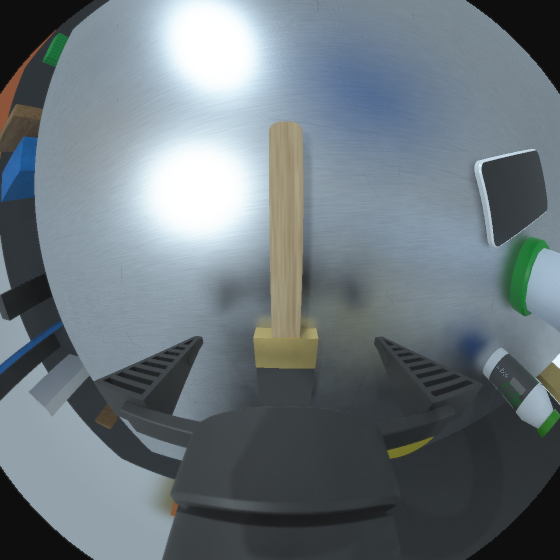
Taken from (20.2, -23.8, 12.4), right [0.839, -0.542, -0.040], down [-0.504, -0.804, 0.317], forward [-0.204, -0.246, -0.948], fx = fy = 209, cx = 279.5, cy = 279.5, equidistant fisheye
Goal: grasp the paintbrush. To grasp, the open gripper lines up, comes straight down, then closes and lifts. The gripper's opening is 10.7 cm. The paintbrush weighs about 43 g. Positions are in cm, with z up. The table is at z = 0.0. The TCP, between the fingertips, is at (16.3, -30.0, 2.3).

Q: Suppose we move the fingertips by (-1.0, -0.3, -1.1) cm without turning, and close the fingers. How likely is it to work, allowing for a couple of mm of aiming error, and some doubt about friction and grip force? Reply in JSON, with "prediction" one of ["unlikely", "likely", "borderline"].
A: {"prediction": "borderline"}

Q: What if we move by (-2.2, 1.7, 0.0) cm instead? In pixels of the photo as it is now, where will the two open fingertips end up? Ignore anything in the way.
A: (165, 331) and (332, 338)

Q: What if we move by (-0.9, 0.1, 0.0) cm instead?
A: (193, 344) and (361, 346)

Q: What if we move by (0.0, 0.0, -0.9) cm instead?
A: (207, 331) and (369, 332)

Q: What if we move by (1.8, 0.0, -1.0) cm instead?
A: (227, 320) and (392, 318)
